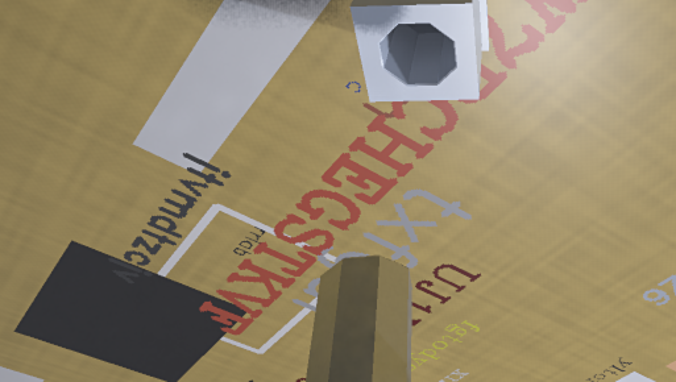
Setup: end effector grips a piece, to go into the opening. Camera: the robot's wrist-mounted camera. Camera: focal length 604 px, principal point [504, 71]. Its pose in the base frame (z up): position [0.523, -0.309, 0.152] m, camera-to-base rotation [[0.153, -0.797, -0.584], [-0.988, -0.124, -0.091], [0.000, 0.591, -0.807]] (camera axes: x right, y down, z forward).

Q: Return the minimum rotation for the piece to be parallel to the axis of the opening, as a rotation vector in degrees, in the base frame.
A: [-6, 3, 0]

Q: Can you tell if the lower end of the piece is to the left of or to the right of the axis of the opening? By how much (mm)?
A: left, 0.9 mm

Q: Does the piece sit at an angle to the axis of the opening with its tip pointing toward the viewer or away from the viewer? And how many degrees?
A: toward, 2°

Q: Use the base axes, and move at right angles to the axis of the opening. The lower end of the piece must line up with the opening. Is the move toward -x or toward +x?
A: +x

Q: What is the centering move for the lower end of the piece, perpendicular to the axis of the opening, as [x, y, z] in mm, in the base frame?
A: [16.9, -2.6, 0.0]

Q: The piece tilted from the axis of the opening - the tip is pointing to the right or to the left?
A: left

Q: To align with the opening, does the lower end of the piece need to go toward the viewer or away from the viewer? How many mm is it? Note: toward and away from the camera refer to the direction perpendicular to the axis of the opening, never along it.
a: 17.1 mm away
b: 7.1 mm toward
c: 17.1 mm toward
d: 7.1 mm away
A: c

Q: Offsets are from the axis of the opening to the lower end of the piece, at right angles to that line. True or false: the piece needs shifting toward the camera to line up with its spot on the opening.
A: True

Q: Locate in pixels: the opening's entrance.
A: [418, 55]

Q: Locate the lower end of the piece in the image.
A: [367, 278]

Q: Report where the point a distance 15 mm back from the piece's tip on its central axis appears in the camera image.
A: [361, 355]

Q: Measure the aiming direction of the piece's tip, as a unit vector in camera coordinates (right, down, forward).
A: [-0.10, -0.64, 0.76]

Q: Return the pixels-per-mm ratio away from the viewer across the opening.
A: 3.3

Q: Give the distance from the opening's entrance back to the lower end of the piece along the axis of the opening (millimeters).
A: 52.5 mm

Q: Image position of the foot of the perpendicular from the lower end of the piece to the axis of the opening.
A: [384, 223]

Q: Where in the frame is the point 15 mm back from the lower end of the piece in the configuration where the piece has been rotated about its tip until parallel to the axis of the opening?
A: [352, 352]

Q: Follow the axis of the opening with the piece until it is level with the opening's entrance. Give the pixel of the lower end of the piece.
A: [403, 106]
